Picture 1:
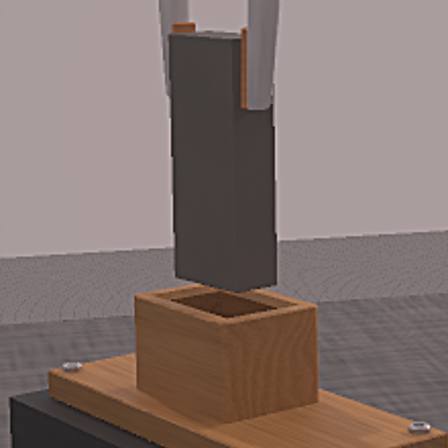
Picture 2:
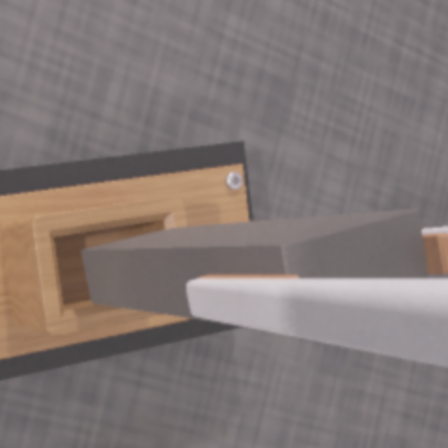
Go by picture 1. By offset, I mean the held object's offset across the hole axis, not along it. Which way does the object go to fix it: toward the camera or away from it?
Away from the camera, 1.1 mm.
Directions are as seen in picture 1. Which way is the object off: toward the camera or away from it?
Toward the camera, 1.1 mm.
